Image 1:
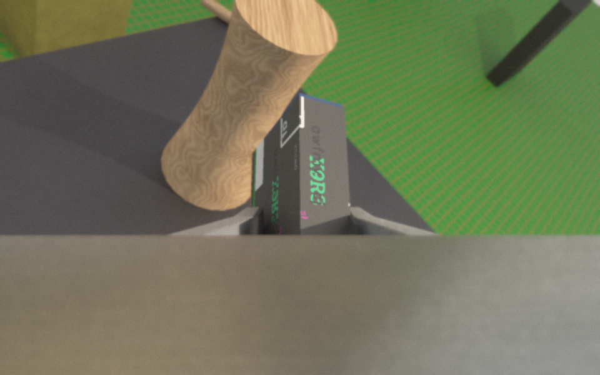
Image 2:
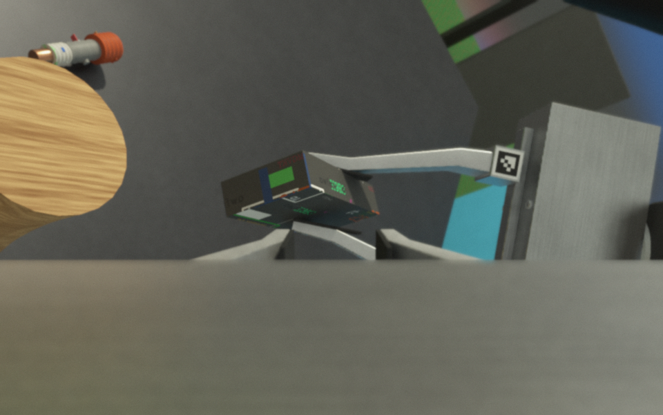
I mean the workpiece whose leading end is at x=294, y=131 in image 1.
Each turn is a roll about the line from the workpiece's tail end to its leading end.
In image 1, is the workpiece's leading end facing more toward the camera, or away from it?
away
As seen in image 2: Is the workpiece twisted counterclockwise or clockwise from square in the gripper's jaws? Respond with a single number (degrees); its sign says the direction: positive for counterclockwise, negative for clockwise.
+26
